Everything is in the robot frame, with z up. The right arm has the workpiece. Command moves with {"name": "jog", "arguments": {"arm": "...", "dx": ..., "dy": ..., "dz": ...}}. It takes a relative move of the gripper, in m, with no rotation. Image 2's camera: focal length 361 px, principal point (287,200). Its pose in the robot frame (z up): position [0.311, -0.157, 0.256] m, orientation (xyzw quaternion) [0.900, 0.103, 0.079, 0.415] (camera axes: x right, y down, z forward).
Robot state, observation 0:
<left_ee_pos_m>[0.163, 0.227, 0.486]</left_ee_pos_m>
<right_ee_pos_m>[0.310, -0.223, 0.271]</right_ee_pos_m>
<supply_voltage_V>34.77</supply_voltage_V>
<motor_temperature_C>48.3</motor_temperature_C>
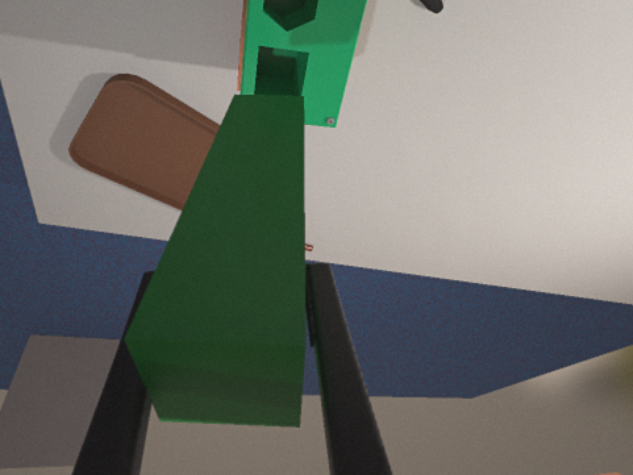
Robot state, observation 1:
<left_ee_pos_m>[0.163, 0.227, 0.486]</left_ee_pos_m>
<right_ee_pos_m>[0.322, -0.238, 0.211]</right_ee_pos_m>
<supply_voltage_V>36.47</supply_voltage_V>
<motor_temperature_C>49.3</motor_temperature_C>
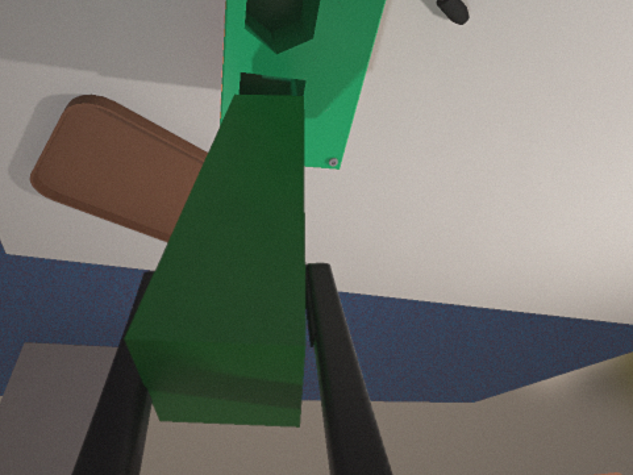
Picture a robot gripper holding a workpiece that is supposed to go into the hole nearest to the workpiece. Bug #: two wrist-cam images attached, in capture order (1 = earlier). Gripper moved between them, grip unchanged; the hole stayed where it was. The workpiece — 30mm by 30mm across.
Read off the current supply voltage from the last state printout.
36.47 V
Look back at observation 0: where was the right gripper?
[0.310, -0.223, 0.271]
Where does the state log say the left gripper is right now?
[0.163, 0.227, 0.486]
